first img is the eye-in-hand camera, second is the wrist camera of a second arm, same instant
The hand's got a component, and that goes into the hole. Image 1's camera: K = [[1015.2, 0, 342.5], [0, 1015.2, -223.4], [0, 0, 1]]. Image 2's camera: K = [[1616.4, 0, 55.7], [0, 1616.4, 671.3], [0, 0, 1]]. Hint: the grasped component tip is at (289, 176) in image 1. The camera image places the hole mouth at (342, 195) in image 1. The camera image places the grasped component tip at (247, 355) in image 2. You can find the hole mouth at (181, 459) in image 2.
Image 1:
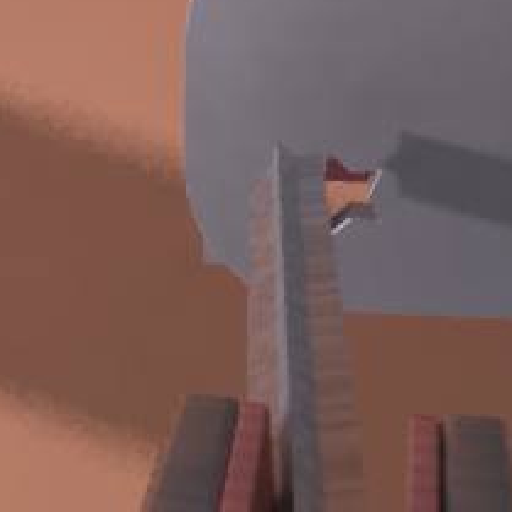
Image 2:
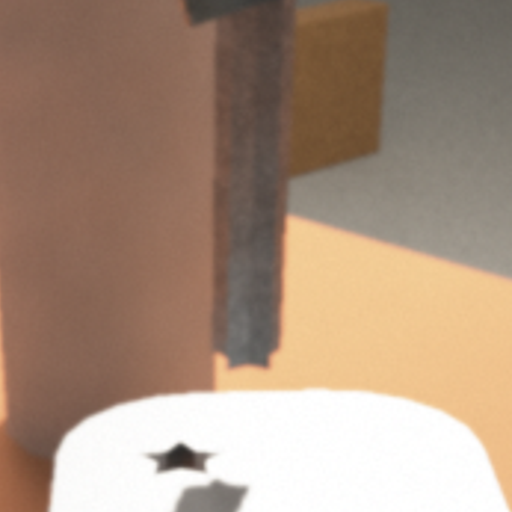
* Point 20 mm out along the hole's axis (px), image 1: (333, 290)
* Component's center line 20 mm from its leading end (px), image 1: (295, 279)
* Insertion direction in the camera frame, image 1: [0.05, -0.11, 0.99]
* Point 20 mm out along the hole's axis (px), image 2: (180, 309)
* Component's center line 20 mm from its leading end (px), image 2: (251, 208)
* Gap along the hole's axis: 11.5 mm
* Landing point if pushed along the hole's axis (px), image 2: (245, 438)
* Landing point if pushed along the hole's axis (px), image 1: (298, 131)
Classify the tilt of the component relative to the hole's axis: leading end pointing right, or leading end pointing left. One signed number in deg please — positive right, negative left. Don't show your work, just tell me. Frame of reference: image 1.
-7.9
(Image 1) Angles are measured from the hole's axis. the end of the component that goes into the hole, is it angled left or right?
left
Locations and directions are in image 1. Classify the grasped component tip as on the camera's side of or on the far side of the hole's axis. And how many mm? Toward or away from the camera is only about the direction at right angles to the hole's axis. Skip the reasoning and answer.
7.7 mm to the camera's side
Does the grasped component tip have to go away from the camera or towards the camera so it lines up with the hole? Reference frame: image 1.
Away
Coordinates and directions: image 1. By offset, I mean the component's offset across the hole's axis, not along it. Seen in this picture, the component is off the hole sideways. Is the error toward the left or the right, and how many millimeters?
Toward the left, 6.9 mm
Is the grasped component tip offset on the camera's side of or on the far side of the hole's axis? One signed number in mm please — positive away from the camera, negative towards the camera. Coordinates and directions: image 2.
6.1
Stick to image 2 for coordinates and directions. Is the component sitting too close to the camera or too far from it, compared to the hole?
Too far
